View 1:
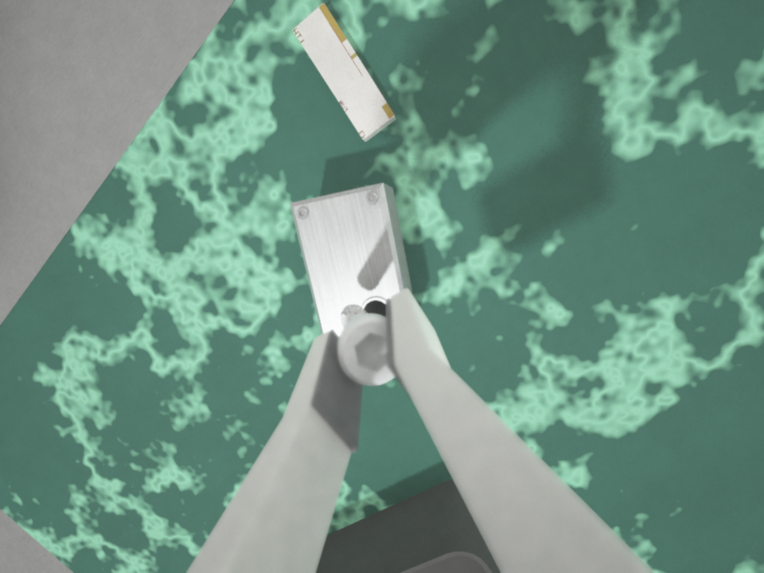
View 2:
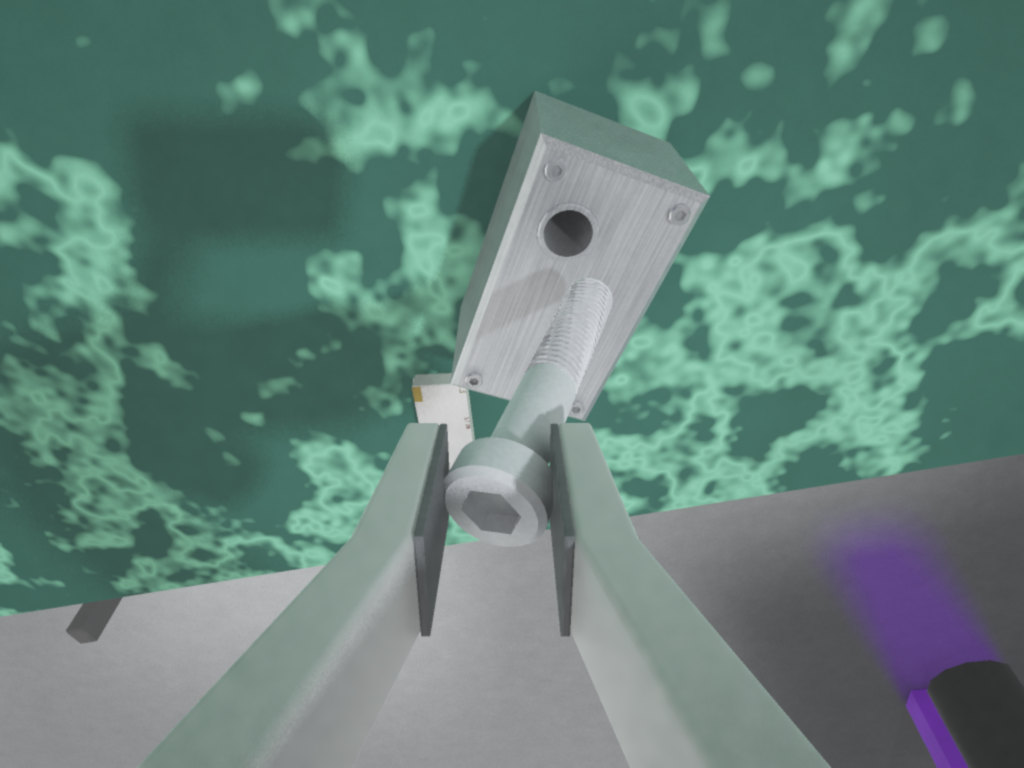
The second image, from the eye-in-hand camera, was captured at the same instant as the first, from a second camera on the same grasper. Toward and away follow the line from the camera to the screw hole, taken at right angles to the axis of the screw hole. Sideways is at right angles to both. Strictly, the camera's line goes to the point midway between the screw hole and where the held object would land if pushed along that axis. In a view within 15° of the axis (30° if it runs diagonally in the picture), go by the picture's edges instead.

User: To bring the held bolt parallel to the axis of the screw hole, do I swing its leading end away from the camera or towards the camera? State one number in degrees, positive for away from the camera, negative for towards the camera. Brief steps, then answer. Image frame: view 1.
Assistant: Leading end at (352, 316)
50 mm back along its center line: (367, 341)
If it were straight, that would be at (314, 373)
The difference has a component of 49.5 px towards the camera
At about 3.59 px/mm, that's 49.5 / 3.59 = 13.8 mm
Its rear end leans asin(13.8 / 50) = 16° that way, so its leading end points away from the camera
=> -16
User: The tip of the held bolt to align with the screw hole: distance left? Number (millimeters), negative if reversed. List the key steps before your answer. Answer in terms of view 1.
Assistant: Leading end at (352, 316), screw hole at (376, 312)
Gap along the axis ≈ 18.3 mm
Pushed straight in, it lands at (361, 303)
Its miss has a component of 17.5 px left
Scale that way ≈ 2.28 px/mm
Offset = 17.5 / 2.28 = 7.7 mm
=> -7.7
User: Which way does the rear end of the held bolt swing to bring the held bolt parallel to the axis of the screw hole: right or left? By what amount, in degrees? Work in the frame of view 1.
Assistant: Left, 9 degrees
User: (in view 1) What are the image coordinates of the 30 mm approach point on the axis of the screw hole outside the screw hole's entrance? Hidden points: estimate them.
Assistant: (364, 336)
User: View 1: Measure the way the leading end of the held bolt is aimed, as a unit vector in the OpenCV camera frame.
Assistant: [-0.15, -0.05, 0.99]
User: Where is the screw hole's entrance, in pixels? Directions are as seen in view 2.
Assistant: (568, 234)
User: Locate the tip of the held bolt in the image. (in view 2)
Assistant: (590, 297)
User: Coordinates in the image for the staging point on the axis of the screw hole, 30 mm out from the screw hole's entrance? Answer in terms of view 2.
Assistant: (579, 296)
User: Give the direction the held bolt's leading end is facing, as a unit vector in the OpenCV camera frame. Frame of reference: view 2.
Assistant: [0.32, -0.58, 0.75]
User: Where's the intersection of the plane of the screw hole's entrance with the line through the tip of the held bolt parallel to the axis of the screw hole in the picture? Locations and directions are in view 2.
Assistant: (582, 260)
